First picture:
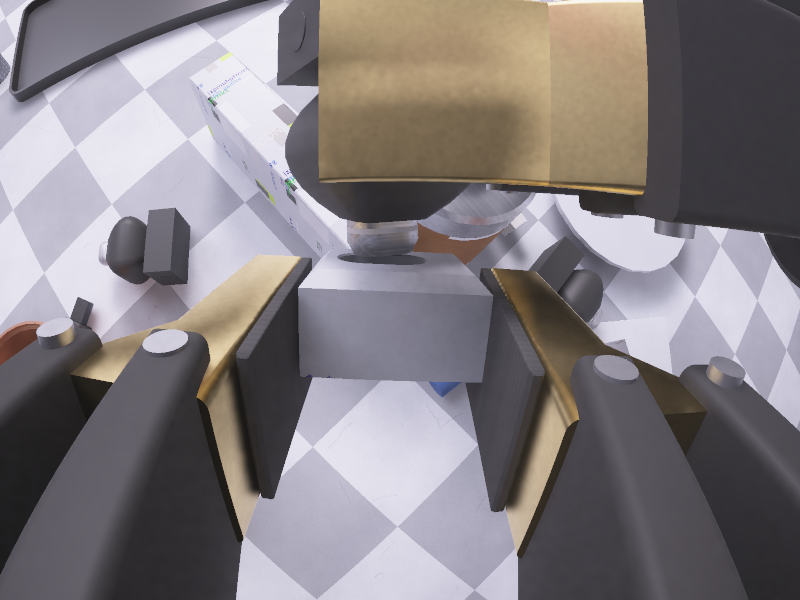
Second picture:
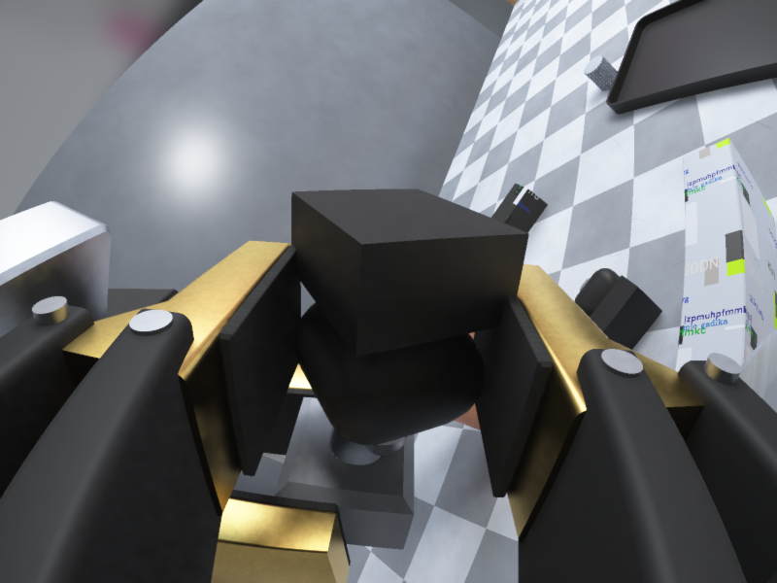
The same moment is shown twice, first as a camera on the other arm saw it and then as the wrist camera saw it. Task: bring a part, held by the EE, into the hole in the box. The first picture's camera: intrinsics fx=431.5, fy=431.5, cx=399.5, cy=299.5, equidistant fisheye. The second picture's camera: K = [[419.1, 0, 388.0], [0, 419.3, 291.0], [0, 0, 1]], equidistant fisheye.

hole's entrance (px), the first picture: (382, 258)
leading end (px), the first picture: (382, 251)
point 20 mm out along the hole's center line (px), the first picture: (388, 138)
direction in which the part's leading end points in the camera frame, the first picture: [0.00, 0.95, 0.30]
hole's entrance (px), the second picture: (358, 435)
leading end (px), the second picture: (378, 436)
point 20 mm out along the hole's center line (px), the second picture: (367, 354)
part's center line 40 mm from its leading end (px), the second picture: (395, 238)
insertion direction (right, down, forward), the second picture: [-0.11, 0.89, 0.45]
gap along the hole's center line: 0 mm
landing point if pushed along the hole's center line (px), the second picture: (378, 438)
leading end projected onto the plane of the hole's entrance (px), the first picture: (382, 254)
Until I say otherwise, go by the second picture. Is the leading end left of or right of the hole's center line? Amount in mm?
right, 4 mm
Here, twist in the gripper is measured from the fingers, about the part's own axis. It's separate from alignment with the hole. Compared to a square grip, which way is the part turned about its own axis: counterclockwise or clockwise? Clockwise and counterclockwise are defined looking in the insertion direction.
counterclockwise
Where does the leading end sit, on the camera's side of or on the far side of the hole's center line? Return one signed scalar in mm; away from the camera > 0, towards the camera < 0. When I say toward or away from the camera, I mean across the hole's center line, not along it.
0
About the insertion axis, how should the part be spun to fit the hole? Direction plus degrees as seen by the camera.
CW 29°
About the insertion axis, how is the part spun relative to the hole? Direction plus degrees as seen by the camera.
CCW 29°
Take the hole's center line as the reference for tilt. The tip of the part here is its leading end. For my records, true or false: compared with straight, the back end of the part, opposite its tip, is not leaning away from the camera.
False
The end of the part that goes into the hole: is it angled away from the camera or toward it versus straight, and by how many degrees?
Toward the camera, 3°
